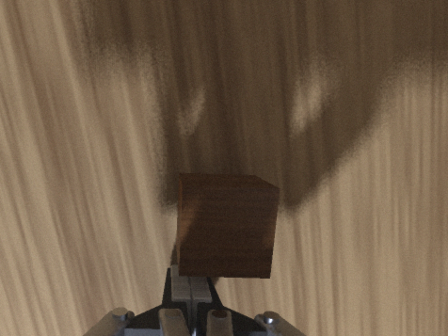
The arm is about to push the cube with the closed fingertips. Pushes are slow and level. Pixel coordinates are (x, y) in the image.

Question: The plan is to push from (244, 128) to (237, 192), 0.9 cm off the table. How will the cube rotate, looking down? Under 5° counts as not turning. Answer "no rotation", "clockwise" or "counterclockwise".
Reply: clockwise
